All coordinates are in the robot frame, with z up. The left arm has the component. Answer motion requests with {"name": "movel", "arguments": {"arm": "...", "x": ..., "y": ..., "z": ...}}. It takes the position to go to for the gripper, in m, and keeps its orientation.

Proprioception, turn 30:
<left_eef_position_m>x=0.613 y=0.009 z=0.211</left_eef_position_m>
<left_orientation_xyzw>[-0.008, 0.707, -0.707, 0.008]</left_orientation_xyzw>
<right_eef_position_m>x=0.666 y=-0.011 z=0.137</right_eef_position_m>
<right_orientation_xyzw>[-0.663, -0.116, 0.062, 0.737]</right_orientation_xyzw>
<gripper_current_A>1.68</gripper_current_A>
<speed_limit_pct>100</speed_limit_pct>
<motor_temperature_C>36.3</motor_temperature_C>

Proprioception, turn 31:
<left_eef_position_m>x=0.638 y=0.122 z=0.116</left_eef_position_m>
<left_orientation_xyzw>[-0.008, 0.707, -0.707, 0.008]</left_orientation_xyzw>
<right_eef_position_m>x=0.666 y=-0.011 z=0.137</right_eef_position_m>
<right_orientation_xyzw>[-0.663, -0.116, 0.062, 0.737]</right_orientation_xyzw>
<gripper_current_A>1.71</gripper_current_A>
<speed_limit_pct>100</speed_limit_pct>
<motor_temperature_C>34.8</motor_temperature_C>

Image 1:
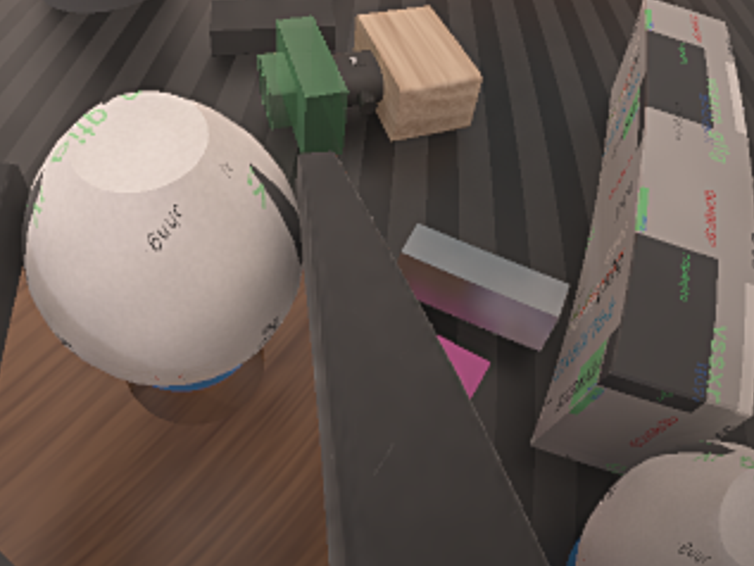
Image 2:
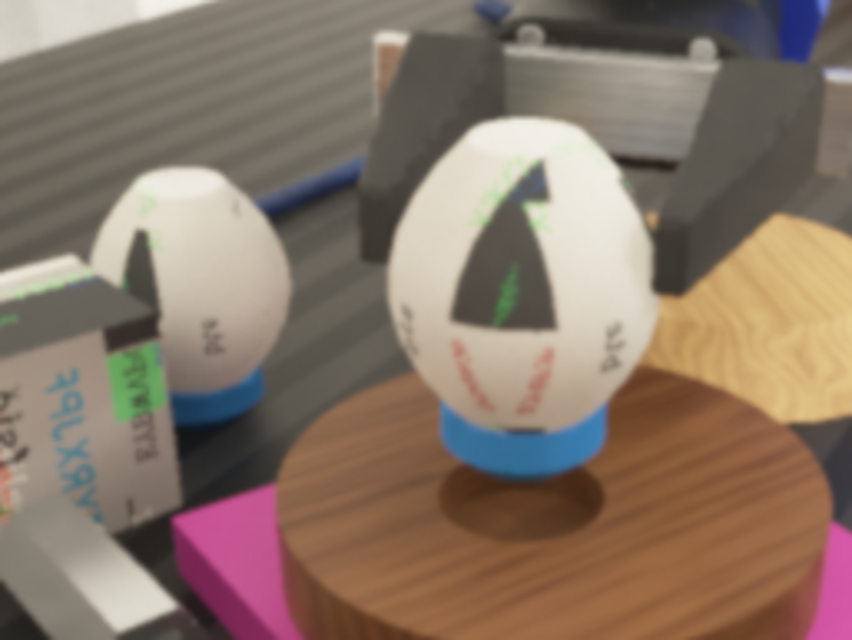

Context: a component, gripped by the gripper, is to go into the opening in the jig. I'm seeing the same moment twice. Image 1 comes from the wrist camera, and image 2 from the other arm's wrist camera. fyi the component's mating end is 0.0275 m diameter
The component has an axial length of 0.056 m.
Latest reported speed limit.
100%
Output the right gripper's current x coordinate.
0.666 m
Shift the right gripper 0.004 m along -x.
{"name": "movel", "arguments": {"arm": "right", "x": 0.662, "y": -0.011, "z": 0.137}}
